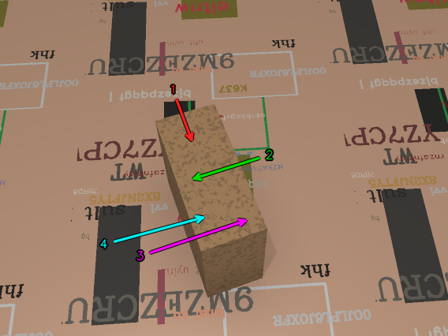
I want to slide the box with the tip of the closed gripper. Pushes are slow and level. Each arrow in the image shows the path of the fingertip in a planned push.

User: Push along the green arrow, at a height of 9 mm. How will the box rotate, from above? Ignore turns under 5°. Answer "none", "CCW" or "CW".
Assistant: CCW
